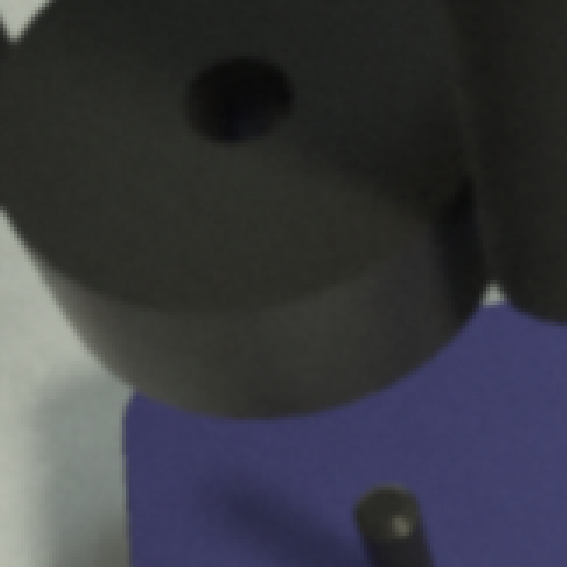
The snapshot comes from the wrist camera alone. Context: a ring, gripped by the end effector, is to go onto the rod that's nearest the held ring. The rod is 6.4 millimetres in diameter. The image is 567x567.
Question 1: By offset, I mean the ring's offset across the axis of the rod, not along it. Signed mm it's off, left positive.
1.1 mm

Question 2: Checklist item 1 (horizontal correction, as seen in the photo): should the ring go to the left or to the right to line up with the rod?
Right

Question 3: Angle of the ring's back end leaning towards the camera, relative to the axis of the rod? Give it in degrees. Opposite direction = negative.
3.0

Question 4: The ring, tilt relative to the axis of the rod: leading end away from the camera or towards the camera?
away

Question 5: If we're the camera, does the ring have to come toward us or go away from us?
toward us
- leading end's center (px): (282, 222)
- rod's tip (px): (384, 504)
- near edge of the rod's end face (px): (389, 521)
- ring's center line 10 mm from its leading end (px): (251, 136)
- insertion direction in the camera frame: [0.03, 0.49, 0.87]
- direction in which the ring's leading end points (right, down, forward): [0.03, 0.44, 0.90]
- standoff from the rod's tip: 39.3 mm
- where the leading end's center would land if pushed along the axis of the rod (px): (367, 489)
